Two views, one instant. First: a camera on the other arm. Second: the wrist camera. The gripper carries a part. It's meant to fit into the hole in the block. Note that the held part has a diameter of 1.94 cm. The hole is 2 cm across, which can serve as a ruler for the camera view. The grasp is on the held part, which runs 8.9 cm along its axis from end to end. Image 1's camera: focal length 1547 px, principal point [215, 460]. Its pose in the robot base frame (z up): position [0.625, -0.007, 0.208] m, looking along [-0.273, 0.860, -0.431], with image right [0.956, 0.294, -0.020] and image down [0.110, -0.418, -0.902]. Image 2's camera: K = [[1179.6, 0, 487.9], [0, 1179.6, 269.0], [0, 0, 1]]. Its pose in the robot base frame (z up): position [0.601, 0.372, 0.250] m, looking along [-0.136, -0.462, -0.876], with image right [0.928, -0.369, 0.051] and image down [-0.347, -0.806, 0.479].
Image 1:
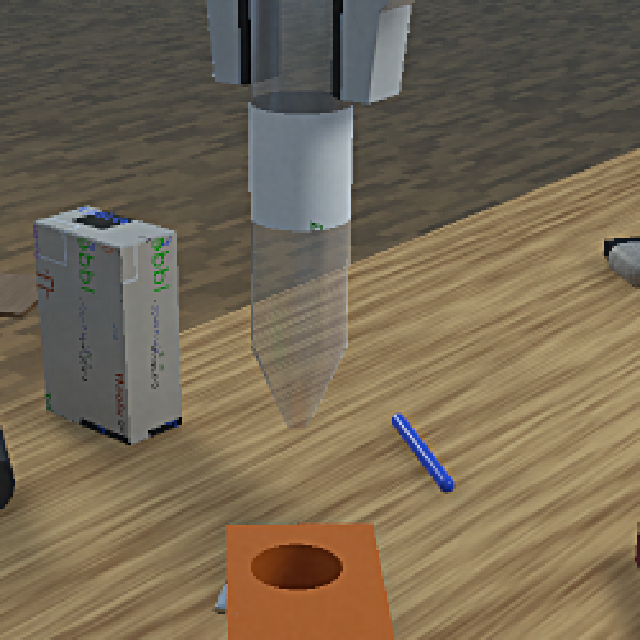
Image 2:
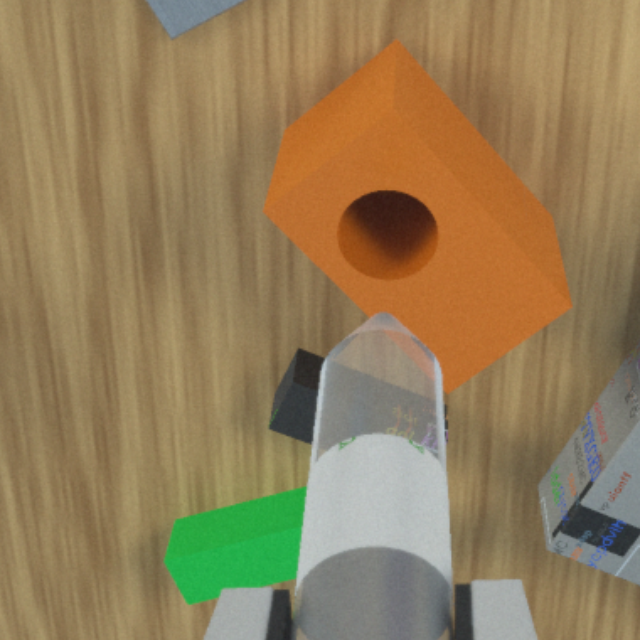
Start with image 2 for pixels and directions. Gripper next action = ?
It's lined up and straight, so slide it straight in.
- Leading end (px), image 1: [297, 423]
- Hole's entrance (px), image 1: [296, 566]
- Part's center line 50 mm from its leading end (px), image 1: [300, 188]
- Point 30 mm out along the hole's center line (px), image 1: [297, 440]
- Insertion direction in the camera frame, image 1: [0.02, 0.90, 0.43]
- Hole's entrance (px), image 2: [387, 236]
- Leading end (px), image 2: [383, 324]
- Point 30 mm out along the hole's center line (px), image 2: [383, 313]
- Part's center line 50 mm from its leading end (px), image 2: [377, 517]
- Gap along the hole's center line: 33.8 mm
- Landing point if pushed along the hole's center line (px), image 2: [387, 235]
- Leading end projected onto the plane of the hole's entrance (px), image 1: [297, 566]
